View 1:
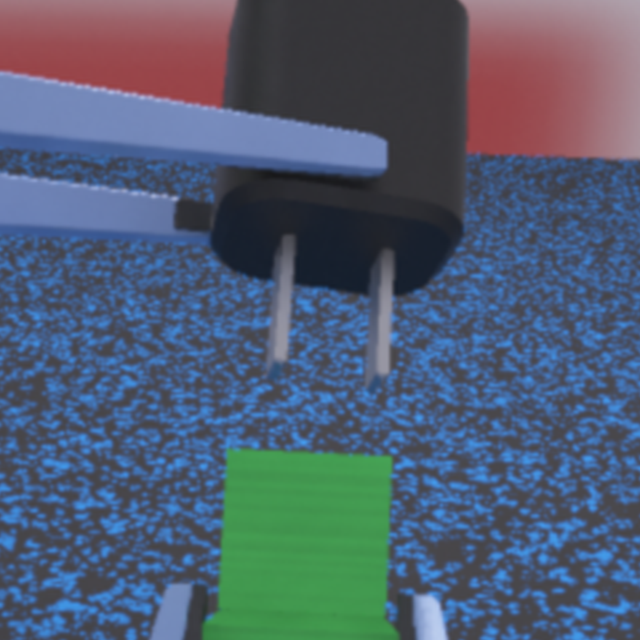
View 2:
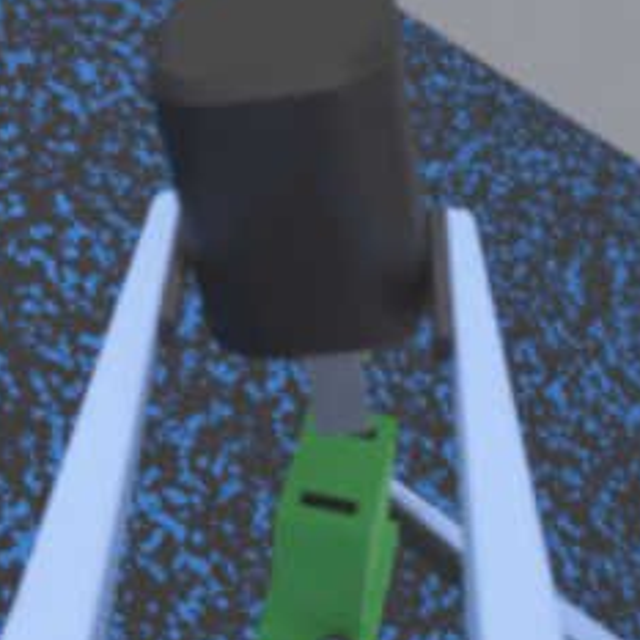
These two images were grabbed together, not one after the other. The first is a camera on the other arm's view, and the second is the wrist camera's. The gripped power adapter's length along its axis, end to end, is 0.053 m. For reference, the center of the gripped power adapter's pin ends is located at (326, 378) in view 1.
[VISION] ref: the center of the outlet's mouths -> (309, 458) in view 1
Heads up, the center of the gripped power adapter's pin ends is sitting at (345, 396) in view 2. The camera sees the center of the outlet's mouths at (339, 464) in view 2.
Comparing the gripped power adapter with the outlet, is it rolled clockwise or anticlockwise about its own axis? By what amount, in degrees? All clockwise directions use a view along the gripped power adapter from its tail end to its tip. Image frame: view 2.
Anticlockwise, 10 deg

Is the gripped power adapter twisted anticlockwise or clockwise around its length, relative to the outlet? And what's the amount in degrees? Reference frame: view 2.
Anticlockwise, 10 deg

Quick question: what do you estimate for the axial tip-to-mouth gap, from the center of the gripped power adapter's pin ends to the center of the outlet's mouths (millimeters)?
10 mm

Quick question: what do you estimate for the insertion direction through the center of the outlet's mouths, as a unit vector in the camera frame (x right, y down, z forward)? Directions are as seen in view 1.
[-0.05, 0.99, -0.15]

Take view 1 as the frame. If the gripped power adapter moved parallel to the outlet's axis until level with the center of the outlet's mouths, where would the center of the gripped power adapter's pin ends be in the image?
(322, 459)

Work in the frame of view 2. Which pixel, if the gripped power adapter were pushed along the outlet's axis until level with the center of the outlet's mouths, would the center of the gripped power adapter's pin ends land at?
(340, 455)

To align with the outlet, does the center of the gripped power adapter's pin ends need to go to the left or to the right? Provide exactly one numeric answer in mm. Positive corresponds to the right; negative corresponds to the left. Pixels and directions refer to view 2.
0

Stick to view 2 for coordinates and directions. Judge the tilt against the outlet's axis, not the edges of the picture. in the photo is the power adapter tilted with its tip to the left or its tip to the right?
right

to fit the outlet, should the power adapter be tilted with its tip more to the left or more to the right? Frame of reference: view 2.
left

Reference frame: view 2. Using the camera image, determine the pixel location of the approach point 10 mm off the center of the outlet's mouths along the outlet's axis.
(343, 406)

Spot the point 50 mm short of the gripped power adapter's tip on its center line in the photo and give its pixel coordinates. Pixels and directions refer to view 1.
(346, 40)

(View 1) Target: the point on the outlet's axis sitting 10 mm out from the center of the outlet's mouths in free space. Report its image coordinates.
(313, 378)

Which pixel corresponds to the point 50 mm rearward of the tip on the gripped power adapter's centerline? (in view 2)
(276, 35)

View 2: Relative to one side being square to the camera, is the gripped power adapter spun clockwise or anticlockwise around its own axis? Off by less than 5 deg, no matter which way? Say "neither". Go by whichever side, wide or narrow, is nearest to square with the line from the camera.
Clockwise

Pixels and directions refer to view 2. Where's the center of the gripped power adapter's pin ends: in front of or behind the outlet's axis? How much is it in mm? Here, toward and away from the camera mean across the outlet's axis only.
Behind, 2 mm

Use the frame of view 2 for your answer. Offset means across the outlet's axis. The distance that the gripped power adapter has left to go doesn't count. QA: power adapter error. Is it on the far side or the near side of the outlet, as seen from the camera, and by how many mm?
Far side, 2 mm

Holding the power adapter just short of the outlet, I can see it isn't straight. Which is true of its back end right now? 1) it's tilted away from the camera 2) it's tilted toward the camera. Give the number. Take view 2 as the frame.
1

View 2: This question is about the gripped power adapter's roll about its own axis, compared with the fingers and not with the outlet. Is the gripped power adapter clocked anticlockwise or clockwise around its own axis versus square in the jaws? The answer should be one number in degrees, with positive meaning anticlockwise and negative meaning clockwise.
0
